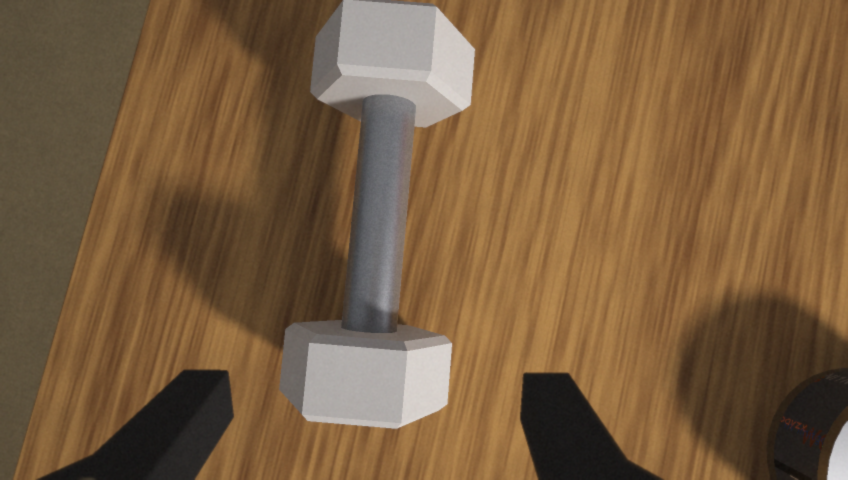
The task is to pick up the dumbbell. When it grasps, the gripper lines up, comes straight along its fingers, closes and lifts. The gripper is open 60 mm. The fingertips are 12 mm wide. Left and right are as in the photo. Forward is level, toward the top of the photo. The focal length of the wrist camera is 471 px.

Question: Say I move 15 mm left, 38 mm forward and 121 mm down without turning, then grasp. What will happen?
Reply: It swings in the fingers, since they grip too far from its center of mass.
